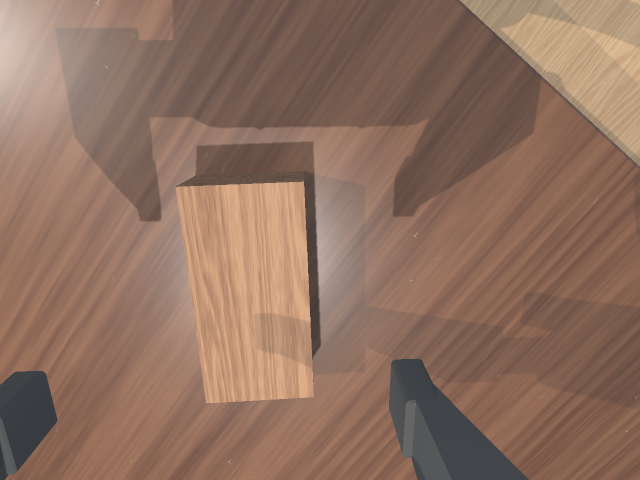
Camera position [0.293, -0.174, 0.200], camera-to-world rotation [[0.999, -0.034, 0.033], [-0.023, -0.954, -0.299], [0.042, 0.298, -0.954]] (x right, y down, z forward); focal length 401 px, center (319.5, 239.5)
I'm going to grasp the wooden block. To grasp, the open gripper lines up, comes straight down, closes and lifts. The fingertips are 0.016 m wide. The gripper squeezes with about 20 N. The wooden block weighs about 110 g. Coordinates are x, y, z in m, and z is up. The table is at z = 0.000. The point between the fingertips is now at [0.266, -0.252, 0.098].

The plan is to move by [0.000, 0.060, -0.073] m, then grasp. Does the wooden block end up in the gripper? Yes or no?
No
